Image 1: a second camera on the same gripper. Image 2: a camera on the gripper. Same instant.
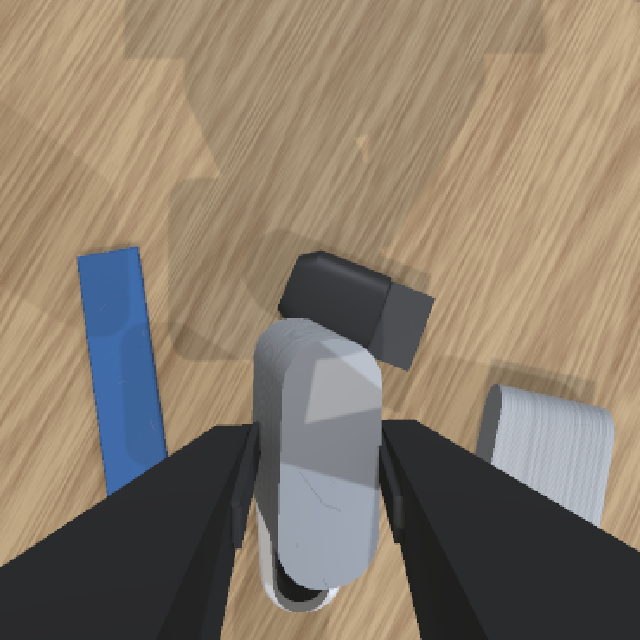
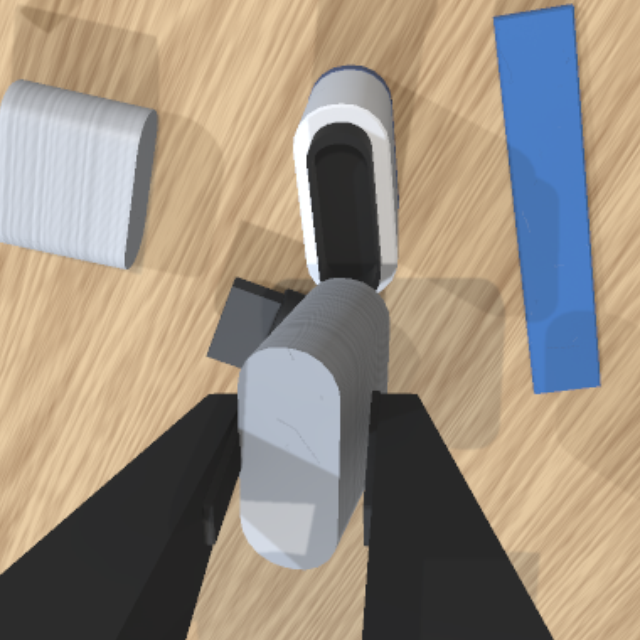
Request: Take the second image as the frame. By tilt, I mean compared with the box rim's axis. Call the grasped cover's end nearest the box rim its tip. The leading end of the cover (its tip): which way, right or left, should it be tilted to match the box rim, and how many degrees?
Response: Left, 14°

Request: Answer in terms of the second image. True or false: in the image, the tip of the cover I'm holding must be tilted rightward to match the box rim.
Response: False

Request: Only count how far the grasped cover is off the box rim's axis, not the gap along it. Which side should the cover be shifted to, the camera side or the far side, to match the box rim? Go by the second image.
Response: The camera side, 28.8 mm.

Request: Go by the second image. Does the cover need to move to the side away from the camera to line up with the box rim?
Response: No

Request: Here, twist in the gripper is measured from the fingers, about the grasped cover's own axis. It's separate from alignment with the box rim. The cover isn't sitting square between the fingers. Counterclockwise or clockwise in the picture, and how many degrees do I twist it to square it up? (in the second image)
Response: Counterclockwise, 3°

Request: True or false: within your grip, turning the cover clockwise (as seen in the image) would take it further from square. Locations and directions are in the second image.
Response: True

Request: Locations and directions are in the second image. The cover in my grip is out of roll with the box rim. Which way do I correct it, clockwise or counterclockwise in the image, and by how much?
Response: Counterclockwise, by 5°.

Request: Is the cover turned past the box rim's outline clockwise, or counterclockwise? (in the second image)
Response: clockwise

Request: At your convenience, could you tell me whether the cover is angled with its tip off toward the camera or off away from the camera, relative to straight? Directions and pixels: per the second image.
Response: Away

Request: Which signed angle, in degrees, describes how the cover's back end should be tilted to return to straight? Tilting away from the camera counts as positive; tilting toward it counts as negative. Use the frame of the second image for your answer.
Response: +4°

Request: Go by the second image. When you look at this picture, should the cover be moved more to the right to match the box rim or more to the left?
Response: left
